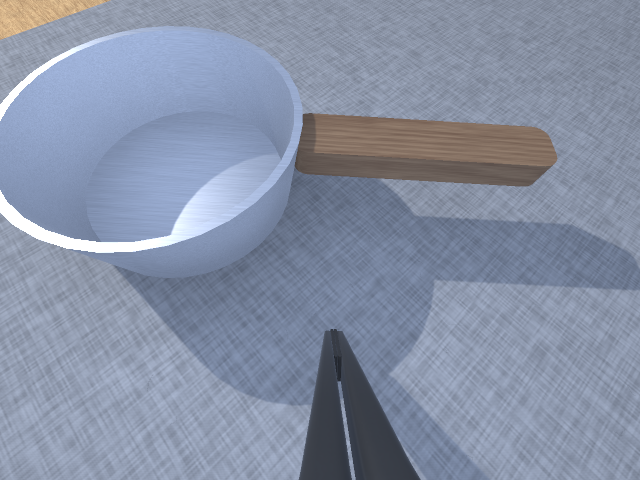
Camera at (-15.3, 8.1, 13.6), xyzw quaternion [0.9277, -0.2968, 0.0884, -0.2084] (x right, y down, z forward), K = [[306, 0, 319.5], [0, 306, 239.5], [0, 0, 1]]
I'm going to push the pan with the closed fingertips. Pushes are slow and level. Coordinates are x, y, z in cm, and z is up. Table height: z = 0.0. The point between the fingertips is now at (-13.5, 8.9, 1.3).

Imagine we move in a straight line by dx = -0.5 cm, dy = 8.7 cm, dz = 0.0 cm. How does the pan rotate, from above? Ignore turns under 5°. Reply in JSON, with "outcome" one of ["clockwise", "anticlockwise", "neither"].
{"outcome": "neither"}
